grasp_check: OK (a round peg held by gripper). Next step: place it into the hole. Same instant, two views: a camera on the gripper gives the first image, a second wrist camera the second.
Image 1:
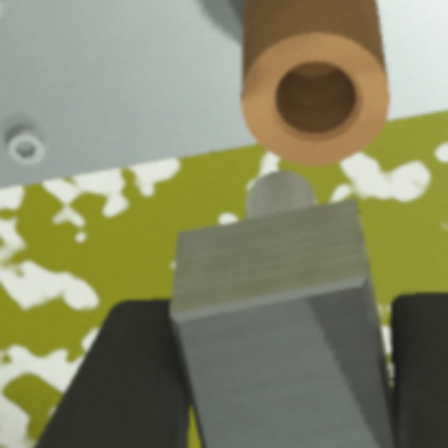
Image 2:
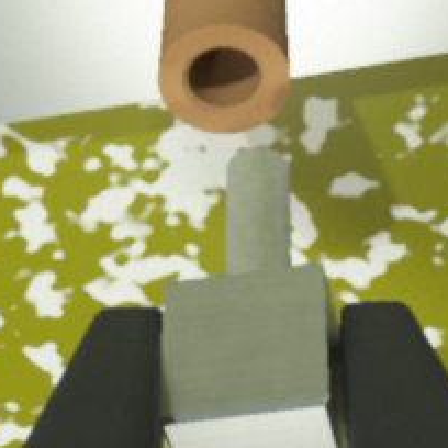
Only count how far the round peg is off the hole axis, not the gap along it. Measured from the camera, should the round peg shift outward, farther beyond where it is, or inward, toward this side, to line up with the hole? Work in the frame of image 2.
Outward
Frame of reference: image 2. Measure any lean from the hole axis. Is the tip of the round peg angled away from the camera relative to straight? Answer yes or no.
no
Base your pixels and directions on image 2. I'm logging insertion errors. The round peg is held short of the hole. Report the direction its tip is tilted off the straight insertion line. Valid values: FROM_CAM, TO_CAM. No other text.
TO_CAM
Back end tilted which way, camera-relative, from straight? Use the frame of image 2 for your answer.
Away from the camera.
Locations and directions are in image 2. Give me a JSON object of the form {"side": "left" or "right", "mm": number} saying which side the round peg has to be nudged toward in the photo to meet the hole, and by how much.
{"side": "left", "mm": 4}
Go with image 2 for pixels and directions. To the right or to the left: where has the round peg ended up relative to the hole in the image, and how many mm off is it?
To the right, 4 mm
